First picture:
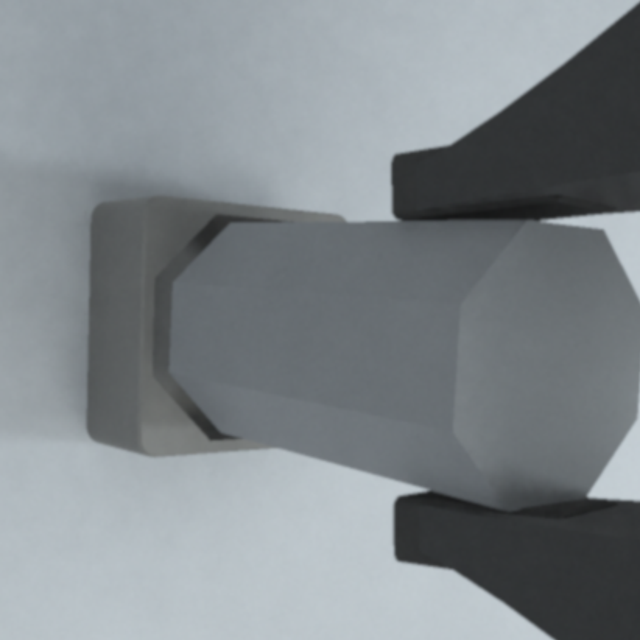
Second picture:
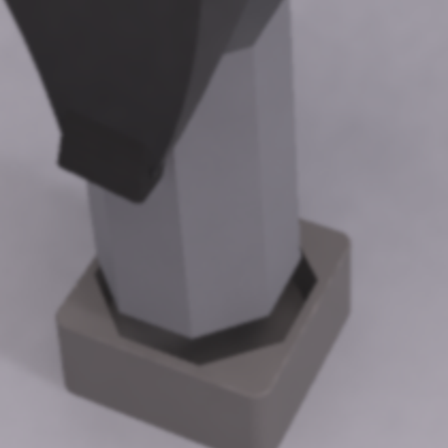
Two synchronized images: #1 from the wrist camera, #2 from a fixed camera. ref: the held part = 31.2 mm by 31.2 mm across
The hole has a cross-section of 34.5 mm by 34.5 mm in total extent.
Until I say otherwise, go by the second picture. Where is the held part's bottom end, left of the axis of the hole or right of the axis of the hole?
Left
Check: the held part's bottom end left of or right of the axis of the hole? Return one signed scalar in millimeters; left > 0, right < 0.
1
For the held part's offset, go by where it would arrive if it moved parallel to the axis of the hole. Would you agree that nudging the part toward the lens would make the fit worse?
No
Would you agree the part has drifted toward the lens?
No
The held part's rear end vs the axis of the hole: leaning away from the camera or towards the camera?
Towards
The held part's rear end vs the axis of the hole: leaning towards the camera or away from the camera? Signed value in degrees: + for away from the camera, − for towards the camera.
-2
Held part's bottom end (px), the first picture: [262, 329]
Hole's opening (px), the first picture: [252, 328]
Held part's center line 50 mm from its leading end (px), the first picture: [504, 359]
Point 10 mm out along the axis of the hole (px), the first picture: [290, 331]
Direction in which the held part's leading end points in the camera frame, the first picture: [-0.65, -0.09, 0.76]
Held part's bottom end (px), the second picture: [197, 256]
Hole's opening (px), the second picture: [205, 277]
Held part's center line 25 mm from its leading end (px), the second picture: [187, 150]
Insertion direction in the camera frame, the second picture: [0.09, 0.80, 0.59]
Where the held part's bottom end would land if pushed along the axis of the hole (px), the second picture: [198, 274]
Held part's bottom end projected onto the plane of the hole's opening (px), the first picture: [246, 328]
